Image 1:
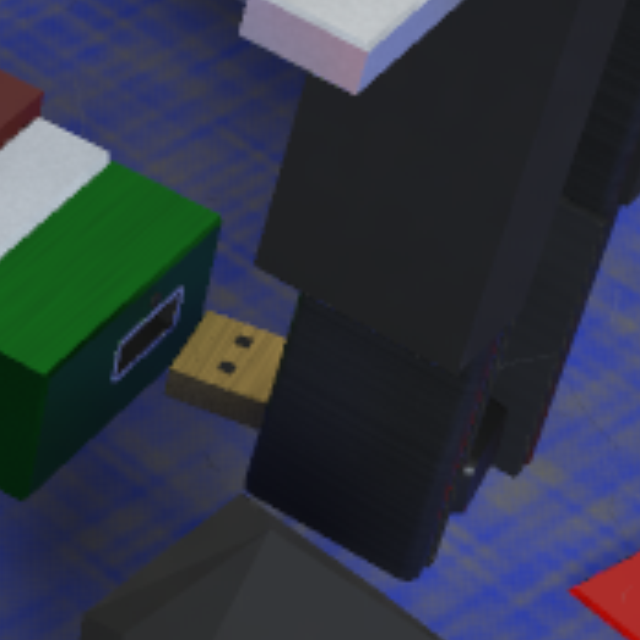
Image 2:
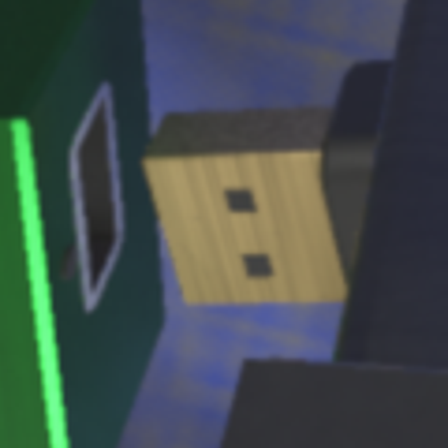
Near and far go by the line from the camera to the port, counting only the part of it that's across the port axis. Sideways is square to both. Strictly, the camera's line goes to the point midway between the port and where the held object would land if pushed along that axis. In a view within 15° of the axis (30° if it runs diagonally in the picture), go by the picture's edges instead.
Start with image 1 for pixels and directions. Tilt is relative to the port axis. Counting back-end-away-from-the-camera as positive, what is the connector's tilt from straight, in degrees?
7 degrees
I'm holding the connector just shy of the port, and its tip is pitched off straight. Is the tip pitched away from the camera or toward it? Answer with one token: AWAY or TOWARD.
TOWARD
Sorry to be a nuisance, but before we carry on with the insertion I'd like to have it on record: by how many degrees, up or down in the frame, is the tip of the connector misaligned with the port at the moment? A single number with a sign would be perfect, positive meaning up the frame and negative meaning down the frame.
-7°
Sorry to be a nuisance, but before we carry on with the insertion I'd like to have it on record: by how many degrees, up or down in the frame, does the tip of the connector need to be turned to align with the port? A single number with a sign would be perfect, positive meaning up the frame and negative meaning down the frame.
+7°
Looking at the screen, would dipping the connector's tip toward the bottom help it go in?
No
